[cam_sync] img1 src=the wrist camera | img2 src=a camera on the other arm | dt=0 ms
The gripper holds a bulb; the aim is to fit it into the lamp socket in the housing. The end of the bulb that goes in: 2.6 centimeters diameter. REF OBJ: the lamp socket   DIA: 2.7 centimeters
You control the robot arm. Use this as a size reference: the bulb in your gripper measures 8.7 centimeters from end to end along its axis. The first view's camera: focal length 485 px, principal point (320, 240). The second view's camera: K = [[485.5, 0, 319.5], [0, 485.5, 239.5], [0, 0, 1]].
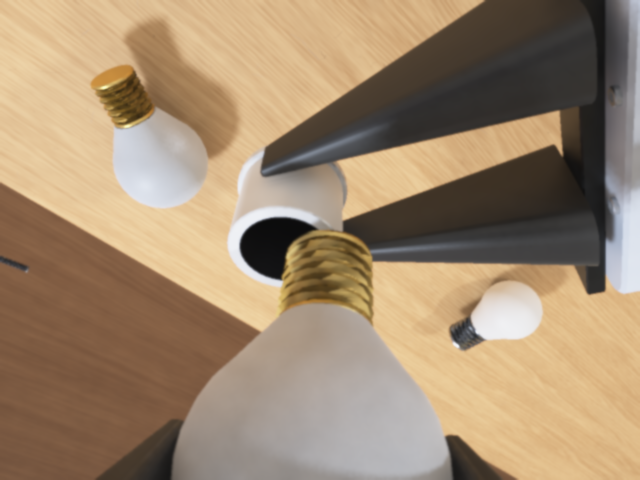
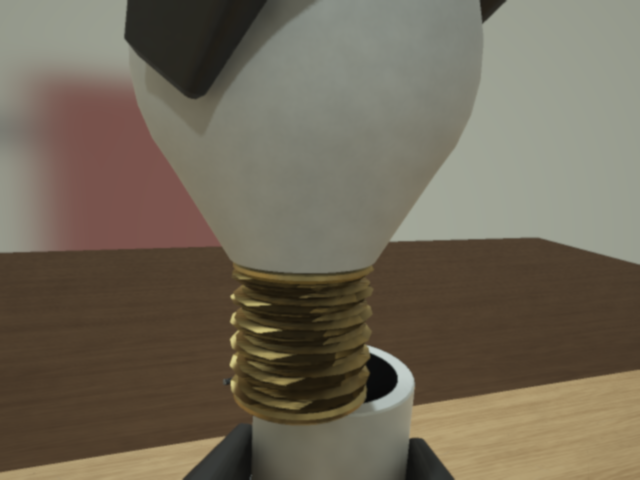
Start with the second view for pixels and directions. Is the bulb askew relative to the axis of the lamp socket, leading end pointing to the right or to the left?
right
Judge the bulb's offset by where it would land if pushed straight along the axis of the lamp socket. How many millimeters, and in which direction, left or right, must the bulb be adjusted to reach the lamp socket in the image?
7 mm, right
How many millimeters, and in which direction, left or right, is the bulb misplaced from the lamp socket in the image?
7 mm, left
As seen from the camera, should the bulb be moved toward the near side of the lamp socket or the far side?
far
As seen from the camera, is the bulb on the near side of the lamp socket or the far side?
near
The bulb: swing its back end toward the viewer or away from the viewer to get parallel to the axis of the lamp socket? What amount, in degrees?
3° toward
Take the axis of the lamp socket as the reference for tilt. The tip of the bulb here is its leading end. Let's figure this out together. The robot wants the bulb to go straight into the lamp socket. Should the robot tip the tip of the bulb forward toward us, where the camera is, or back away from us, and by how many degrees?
Back away from us, 3 degrees.
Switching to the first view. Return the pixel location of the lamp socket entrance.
(284, 250)
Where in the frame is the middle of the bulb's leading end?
(329, 258)
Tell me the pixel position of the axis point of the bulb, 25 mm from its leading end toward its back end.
(323, 330)
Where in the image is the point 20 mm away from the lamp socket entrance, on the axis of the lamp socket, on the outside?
(277, 304)
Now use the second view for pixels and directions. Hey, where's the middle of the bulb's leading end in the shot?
(299, 392)
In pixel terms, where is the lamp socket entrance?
(334, 371)
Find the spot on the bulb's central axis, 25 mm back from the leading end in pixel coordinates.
(302, 262)
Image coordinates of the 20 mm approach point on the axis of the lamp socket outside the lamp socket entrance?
(340, 280)
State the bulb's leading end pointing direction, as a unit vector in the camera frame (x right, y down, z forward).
[-0.03, 0.99, 0.16]
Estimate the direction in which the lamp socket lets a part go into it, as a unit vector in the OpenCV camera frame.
[-0.05, 0.98, 0.20]
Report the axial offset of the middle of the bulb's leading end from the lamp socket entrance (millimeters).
1
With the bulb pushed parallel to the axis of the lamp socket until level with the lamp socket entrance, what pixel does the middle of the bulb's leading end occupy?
(299, 397)
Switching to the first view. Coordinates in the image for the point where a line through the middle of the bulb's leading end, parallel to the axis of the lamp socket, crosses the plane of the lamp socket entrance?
(329, 255)
